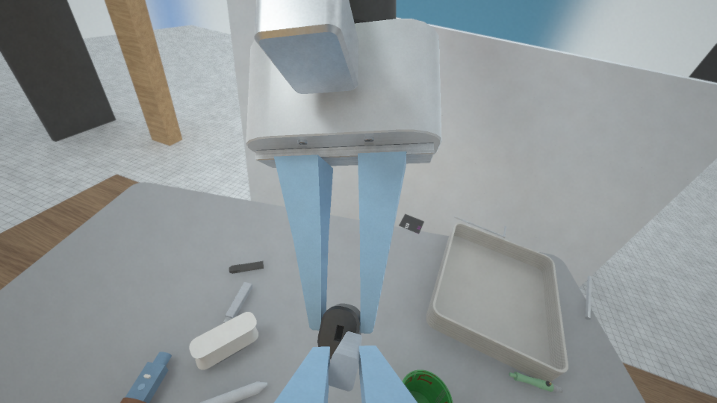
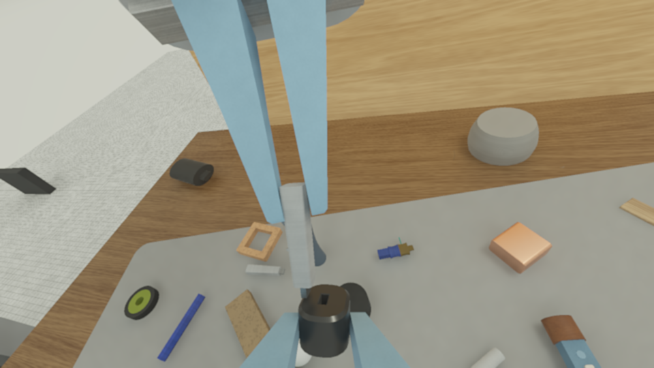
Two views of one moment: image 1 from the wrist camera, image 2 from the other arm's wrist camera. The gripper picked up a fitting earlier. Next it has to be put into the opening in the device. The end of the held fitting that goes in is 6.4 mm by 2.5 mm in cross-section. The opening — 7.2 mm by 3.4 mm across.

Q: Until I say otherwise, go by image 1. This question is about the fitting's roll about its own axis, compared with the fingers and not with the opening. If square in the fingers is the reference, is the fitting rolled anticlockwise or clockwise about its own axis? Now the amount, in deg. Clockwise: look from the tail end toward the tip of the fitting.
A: Clockwise, 15 degrees
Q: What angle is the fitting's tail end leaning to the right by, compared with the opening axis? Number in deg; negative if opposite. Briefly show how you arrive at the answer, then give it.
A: Tip at [353, 339]
30 mm back along its center line: [347, 357]
If it were straight, that would be at [342, 355]
The difference has a component of 5.0 px to the right
At about 2.49 px/mm, that's 5.0 / 2.49 = 2.0 mm
Its tail end leans asin(2.0 / 30) = 4° that way, so its tip points to the left
Answer: 4
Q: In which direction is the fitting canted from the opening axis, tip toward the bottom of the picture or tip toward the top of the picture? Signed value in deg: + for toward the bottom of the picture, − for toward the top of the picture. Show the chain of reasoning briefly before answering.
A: Tip at [353, 339]
30 mm back along its center line: [347, 357]
If it were straight, that would be at [342, 355]
The difference has a component of 1.1 px toward the bottom of the picture
At about 2.78 px/mm, that's 1.1 / 2.78 = 0.4 mm
Its tail end leans asin(0.4 / 30) = 1° that way, so its tip points toward the top of the picture
Answer: -1
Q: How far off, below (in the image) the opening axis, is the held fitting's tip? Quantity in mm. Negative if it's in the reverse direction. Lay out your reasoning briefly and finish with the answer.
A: Tip at [353, 339], opening at [338, 333]
Gap along the axis ≈ 0.9 mm
Pushed straight in, it lands at [353, 339]
Its miss has a component of 5.6 px toward the bottom of the picture
Scale that way ≈ 2.16 px/mm
Offset = 5.6 / 2.16 = 2.6 mm
Answer: 2.6
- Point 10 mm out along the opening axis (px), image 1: [334, 337]
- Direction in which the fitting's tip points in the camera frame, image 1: [0.07, 0.24, 0.97]
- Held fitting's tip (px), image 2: [306, 294]
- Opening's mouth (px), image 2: [323, 298]
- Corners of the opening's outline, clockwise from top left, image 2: [321, 293], [329, 294], [326, 304], [317, 303]
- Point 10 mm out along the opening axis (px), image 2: [323, 276]
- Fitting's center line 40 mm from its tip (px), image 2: [295, 202]
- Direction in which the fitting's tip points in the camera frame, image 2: [0.09, 0.99, 0.14]
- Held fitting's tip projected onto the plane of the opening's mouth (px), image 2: [306, 296]
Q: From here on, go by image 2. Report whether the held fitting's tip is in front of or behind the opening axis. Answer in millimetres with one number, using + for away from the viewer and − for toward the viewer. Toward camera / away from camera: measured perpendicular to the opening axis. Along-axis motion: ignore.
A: 2.8
